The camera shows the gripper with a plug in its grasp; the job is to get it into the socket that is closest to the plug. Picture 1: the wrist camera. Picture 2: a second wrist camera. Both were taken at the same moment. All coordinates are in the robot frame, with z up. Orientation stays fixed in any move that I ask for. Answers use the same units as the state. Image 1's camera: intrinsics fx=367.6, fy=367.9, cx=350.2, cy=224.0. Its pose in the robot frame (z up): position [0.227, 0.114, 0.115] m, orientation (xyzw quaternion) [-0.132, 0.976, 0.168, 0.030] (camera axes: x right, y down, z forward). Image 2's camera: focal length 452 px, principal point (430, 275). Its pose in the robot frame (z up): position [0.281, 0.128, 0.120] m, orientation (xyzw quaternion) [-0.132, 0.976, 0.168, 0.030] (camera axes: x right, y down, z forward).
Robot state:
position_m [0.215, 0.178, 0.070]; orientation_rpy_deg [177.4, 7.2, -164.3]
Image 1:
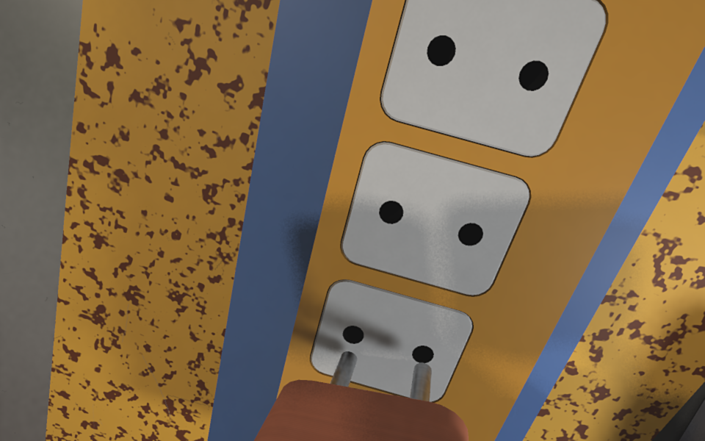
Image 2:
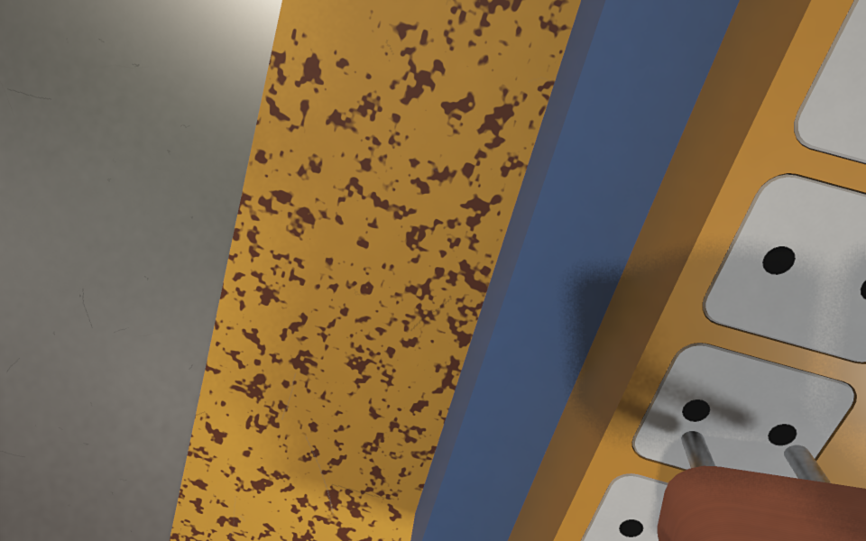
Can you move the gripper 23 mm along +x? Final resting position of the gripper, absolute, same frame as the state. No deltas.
[0.238, 0.178, 0.070]
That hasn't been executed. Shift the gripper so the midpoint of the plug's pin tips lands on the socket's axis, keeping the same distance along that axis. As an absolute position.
[0.215, 0.175, 0.070]
